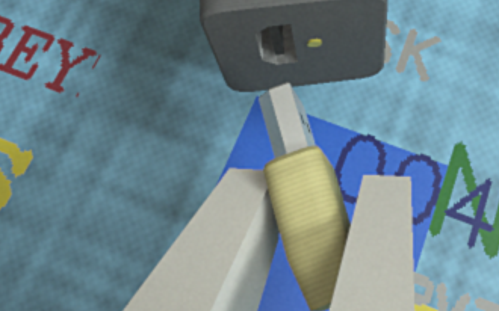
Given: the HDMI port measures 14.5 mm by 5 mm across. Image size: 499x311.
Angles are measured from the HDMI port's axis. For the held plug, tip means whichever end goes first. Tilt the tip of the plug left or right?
Right
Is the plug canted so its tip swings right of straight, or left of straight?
Left
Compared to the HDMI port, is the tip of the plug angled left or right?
Left.
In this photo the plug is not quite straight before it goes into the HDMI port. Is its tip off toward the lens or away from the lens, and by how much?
Toward the lens, 3°
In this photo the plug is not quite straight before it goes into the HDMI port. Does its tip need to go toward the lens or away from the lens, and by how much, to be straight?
Away from the lens, 3°
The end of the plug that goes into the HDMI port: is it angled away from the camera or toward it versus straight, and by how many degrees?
Toward the camera, 3°
